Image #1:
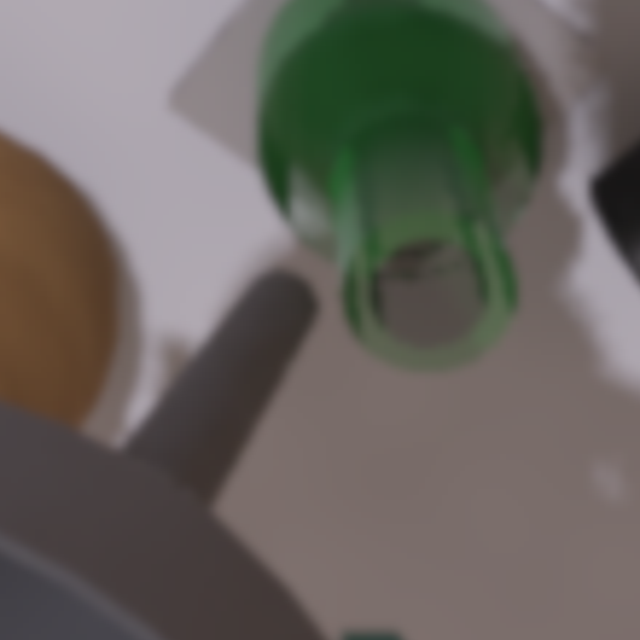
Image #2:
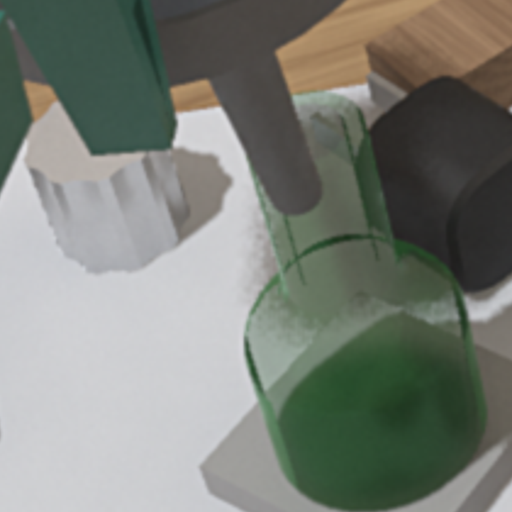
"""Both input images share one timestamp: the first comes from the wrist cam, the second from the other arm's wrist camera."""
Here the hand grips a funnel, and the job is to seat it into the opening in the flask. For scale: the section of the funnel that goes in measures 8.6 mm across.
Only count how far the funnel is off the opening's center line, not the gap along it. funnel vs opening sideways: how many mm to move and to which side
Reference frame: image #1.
13.5 mm, right

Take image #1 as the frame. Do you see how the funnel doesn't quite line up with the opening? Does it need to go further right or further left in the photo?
It needs to go further right.

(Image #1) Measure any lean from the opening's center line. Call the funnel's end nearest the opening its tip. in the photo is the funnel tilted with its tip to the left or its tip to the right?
right

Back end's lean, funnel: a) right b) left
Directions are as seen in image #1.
b
